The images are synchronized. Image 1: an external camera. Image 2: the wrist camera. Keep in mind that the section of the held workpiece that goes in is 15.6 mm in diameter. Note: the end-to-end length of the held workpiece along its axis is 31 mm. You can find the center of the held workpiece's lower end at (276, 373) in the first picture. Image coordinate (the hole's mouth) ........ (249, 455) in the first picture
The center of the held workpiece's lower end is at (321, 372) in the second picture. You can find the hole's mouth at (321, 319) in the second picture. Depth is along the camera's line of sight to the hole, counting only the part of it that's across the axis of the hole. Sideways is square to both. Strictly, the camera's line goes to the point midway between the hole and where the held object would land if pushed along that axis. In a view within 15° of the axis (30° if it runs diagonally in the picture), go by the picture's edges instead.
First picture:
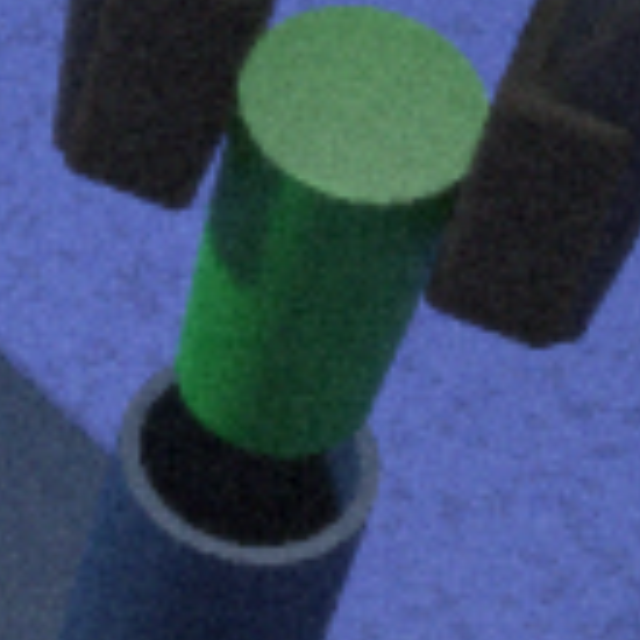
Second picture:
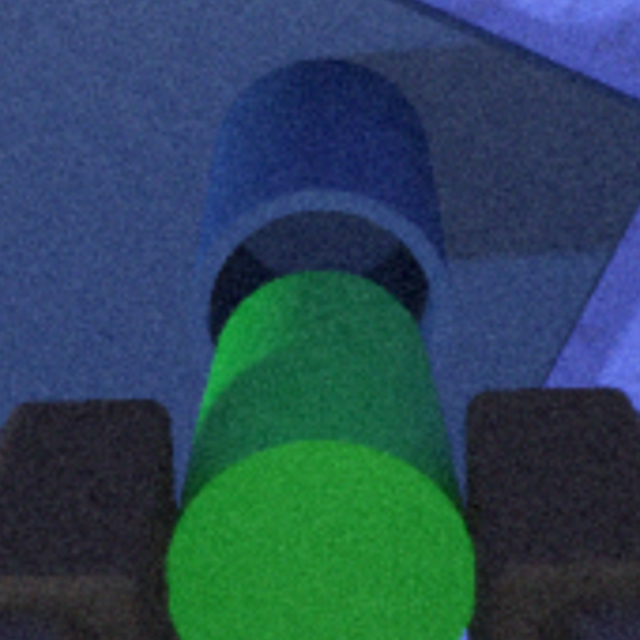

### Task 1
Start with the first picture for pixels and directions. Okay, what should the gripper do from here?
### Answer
It's lined up and straight, so push it straight in.
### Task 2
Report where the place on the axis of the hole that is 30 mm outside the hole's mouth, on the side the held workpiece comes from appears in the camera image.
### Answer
(332, 200)
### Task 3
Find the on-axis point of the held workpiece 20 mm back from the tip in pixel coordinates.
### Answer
(332, 199)
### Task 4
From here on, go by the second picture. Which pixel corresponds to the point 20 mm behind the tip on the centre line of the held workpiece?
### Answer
(321, 500)
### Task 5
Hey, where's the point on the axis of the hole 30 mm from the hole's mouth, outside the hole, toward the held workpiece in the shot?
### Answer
(320, 499)
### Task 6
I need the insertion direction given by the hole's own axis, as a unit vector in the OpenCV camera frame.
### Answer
[0.03, -0.43, 0.90]
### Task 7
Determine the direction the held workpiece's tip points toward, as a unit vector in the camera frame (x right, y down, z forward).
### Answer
[0.02, -0.43, 0.90]
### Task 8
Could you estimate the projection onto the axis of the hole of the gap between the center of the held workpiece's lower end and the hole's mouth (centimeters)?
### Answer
1.0 cm
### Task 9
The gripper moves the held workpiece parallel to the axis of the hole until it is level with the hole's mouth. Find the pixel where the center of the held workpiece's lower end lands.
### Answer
(321, 319)
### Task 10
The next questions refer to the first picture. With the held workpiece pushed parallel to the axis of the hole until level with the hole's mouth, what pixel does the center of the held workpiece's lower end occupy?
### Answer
(249, 455)
